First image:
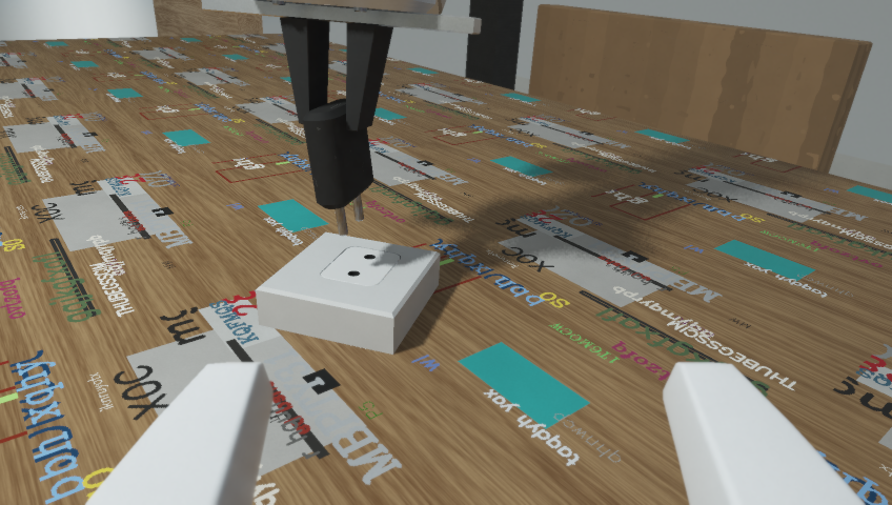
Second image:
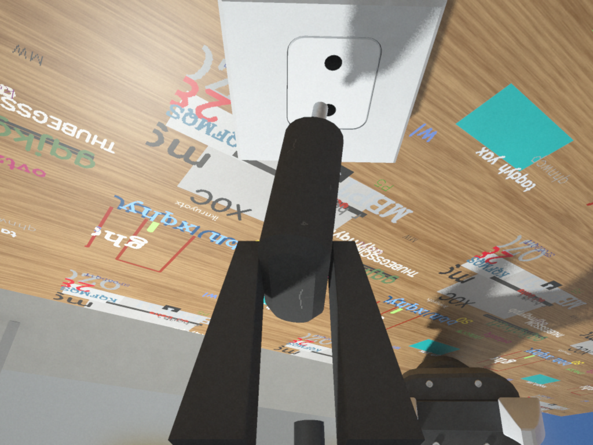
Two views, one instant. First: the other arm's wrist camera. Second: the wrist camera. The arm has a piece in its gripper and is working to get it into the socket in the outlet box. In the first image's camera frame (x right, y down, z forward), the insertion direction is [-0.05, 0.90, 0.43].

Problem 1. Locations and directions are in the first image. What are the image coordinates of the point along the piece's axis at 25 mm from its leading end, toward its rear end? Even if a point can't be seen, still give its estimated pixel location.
x=344, y=175
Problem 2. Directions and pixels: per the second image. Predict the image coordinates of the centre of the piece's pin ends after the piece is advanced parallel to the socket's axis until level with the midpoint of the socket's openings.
x=317, y=91
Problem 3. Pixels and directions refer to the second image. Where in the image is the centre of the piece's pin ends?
x=319, y=131
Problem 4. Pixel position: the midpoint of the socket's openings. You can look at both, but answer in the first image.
x=362, y=265
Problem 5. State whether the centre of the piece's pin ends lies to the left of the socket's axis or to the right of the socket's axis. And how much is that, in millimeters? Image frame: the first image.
4.5 mm left
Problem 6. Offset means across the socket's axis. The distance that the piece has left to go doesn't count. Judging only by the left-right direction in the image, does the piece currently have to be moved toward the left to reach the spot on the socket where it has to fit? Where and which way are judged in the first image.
No
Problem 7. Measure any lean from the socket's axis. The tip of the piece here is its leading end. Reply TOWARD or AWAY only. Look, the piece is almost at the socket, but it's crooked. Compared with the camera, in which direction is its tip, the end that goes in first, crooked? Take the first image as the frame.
TOWARD
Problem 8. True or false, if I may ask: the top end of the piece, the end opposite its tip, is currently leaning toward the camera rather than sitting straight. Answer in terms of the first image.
False
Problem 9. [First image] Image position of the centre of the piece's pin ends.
x=351, y=227
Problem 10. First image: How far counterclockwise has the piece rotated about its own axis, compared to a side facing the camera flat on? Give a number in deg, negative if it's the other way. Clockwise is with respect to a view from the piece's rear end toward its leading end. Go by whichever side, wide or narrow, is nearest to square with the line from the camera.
-26.1
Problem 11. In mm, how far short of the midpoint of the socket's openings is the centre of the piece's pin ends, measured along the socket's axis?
19.7 mm
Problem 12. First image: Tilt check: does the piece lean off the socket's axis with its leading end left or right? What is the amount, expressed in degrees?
7.3° right
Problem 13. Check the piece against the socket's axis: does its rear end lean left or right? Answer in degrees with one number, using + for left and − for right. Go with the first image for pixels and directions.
7.3
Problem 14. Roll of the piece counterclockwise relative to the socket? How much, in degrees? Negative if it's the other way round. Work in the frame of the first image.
1.4
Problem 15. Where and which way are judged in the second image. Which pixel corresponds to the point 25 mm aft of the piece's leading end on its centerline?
x=309, y=191
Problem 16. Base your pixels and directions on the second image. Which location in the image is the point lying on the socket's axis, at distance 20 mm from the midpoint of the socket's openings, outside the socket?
x=333, y=128
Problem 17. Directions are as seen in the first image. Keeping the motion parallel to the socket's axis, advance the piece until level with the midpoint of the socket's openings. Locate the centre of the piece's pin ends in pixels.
x=352, y=264
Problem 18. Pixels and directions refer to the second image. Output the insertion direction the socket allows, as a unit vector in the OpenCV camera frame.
[0.00, -0.82, 0.57]
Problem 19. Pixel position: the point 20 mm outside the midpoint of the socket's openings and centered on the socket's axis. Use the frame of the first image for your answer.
x=361, y=226
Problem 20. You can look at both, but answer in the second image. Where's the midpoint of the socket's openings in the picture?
x=330, y=87
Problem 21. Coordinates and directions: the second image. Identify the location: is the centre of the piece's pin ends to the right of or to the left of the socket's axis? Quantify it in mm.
4.5 mm left
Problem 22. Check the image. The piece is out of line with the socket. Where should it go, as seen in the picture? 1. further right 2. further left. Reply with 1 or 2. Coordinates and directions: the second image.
1
